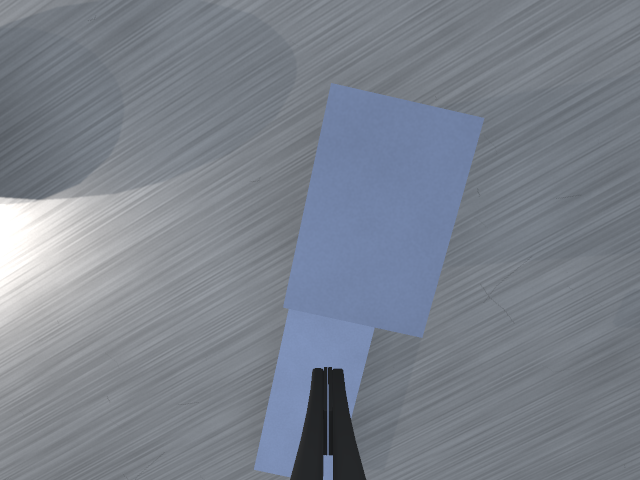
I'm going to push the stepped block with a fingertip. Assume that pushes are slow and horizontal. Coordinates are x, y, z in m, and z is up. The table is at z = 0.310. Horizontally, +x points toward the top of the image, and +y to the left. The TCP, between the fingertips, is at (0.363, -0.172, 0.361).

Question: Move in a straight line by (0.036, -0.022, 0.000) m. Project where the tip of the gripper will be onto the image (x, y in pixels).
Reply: (404, 274)

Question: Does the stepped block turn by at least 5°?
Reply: Yes

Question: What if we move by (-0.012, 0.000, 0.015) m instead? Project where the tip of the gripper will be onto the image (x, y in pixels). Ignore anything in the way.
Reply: (327, 455)

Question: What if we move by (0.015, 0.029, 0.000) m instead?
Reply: (232, 339)

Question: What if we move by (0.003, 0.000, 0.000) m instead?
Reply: (327, 378)

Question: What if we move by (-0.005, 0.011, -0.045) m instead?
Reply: (301, 339)
